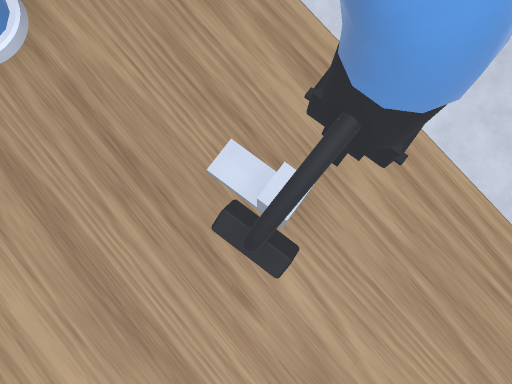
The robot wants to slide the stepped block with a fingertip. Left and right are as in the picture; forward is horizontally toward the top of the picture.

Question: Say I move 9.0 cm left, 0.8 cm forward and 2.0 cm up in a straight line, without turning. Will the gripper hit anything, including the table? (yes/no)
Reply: no
